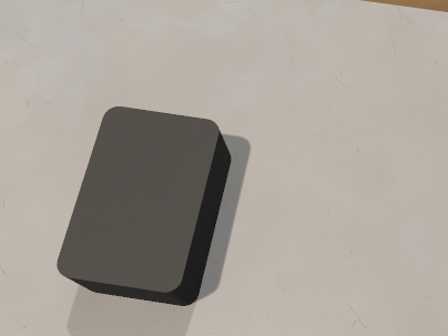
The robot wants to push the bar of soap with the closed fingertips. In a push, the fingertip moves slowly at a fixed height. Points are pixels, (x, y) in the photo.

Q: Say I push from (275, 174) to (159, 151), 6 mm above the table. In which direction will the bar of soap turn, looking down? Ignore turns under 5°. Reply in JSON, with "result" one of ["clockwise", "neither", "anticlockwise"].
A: {"result": "anticlockwise"}
